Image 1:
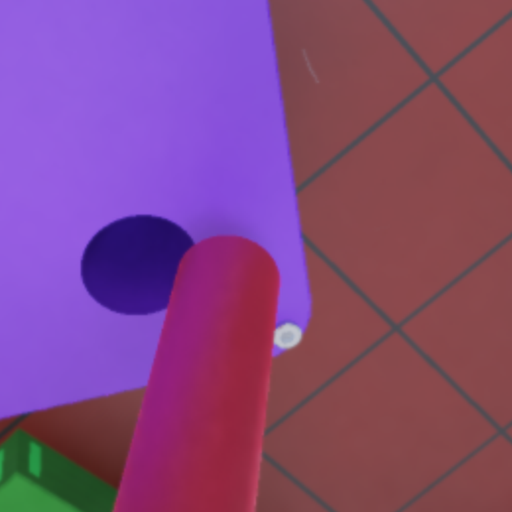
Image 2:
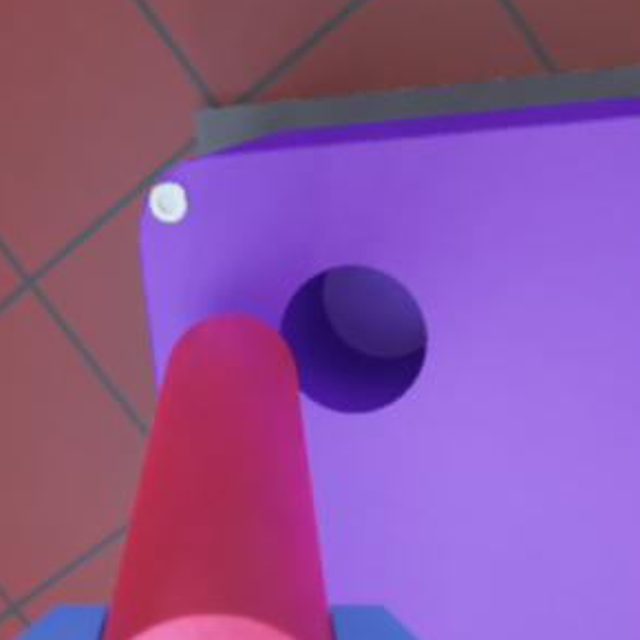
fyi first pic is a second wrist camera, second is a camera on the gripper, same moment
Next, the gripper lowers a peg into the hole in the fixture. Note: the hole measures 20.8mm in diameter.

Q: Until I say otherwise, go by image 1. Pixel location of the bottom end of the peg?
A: (228, 279)
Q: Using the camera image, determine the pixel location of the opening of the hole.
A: (140, 266)
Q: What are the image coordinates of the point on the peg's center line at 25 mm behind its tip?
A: (212, 368)
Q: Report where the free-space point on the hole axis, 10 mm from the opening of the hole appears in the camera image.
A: (143, 296)
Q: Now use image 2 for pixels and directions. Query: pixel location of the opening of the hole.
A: (352, 341)
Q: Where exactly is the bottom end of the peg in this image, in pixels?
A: (230, 379)
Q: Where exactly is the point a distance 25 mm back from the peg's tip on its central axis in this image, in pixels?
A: (228, 433)
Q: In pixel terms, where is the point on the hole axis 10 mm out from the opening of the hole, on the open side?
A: (341, 356)
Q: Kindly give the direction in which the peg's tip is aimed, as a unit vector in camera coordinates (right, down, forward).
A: [0.00, -0.40, 0.92]
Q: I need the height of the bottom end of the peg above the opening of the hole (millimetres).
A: 13
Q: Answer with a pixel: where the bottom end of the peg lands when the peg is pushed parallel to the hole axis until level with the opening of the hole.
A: (251, 358)
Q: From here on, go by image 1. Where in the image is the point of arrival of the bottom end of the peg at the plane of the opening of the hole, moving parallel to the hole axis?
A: (220, 241)
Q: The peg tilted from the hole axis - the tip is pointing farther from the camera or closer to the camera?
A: farther
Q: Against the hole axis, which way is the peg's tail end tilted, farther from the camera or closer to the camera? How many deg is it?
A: 2 degrees closer
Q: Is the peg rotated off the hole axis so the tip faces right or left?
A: right
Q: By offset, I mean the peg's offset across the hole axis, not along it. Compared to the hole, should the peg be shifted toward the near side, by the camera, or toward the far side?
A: Toward the far side, 2 mm.
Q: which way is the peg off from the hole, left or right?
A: right
